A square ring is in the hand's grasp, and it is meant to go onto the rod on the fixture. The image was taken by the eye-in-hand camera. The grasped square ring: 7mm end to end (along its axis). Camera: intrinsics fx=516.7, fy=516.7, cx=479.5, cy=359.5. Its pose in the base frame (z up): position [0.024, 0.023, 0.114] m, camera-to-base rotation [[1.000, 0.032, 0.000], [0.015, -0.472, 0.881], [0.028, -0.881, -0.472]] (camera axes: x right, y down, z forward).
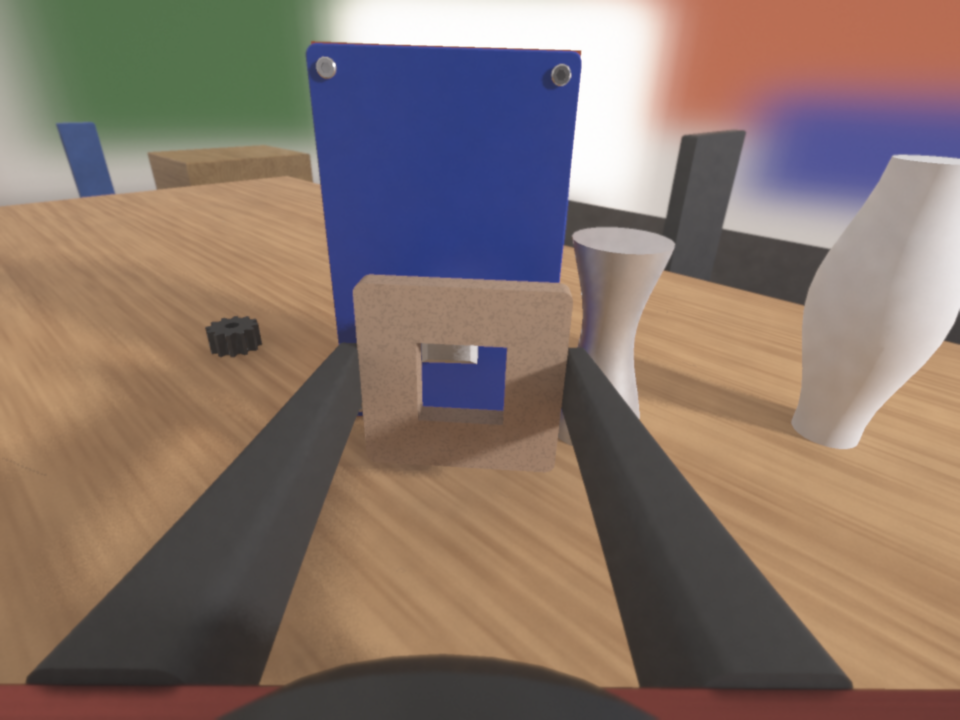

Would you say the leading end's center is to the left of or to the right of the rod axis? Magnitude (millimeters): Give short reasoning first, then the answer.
Leading end at [463, 372], rod at [449, 341]
Gap along the axis ≈ 13.4 mm
Pushed straight on, it lands at [465, 350]
Its miss has a component of 17.3 px to the right
Scale that way ≈ 3.38 px/mm
Offset = 17.3 / 3.38 = 5.1 mm
So: 5.1 mm right
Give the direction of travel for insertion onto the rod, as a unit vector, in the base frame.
[0.00, 1.00, 0.00]
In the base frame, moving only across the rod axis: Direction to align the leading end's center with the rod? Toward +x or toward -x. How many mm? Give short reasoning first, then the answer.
Move to the right ≈ -5.1 mm, along [0.99, 0.00, -0.10]
Move further from the camera ≈ -2.3 mm, along [-0.10, 0.00, -0.99]
x: -5.1 × 0.99 + -2.3 × -0.1 = -4.8 mm
So: 4.8 mm -x
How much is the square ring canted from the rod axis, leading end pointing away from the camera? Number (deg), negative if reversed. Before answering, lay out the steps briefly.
Leading end at [463, 372]
10 mm back along its center line: [459, 390]
If it were straight, that would be at [461, 391]
The difference has a component of 1.0 px nearer to the camera
At about 3.31 px/mm, that's 1.0 / 3.31 = 0.3 mm
Its tail end leans asin(0.3 / 10) = 2° that way, so its leading end points further from the camera
So: +2
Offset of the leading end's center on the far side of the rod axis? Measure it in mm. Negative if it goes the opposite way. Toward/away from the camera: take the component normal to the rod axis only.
+2.3
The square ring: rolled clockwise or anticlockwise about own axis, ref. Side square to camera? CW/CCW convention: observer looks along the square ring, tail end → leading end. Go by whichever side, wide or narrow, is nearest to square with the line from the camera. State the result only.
Anticlockwise
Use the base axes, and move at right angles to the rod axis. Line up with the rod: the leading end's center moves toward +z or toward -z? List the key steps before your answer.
Move to the right ≈ -5.1 mm, along [0.99, 0.00, -0.10]
Move further from the camera ≈ -2.3 mm, along [-0.10, 0.00, -0.99]
z: -5.1 × -0.1 + -2.3 × -0.99 = 2.8 mm
So: +z
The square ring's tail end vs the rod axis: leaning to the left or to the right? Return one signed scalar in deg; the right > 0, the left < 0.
-3
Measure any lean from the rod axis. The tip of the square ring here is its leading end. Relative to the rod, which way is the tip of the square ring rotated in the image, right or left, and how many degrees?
Right, 3 degrees
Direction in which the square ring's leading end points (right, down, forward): [0.06, -0.44, 0.90]
